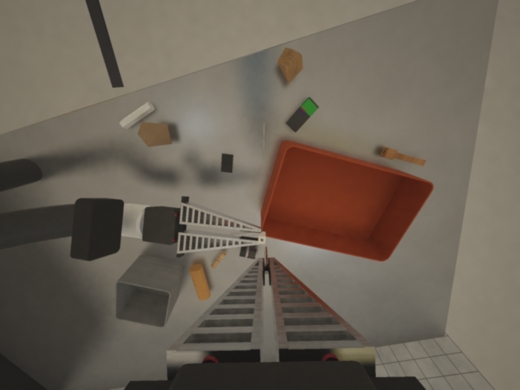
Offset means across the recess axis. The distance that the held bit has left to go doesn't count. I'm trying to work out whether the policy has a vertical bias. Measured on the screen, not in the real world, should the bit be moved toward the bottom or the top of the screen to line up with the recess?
Top

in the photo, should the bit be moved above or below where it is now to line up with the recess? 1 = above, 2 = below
1

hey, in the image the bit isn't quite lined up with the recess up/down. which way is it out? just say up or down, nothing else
down

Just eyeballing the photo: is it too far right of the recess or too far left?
It's too far right.

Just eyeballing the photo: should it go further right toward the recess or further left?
It should go further left.

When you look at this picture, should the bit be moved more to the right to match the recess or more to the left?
left
